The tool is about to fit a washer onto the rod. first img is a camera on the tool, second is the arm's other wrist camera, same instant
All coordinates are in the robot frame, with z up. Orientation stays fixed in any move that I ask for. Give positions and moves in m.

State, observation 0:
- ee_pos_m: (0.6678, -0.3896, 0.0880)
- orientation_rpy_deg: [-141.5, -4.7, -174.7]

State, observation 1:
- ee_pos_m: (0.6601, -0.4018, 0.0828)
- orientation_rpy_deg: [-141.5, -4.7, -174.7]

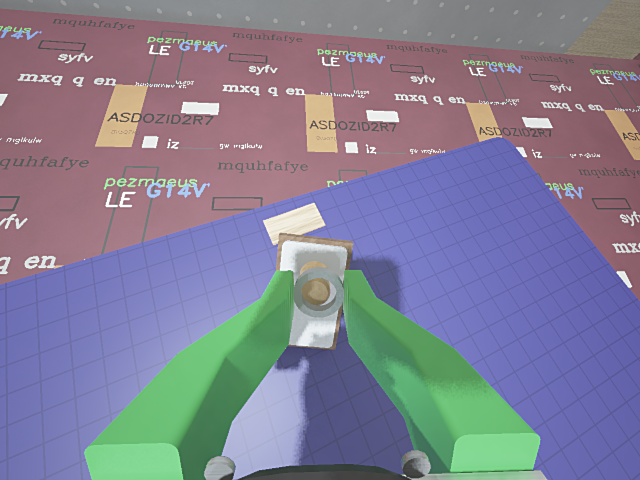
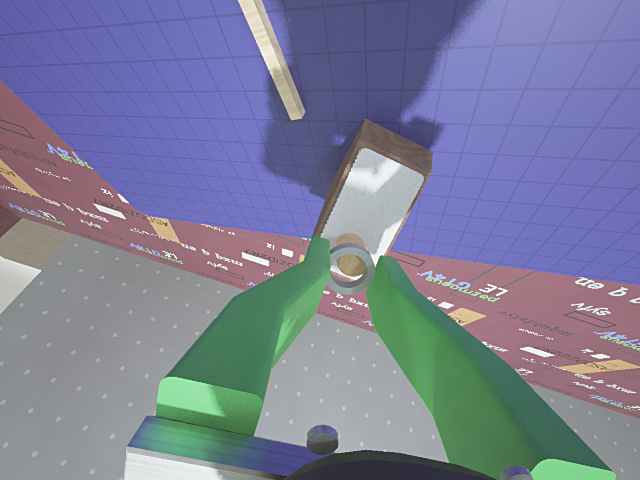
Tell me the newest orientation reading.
[-141.5, -4.7, -174.7]

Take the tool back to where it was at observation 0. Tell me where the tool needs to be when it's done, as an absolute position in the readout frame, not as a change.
(0.6678, -0.3896, 0.0880)

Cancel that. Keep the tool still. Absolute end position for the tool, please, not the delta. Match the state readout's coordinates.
(0.6601, -0.4018, 0.0828)
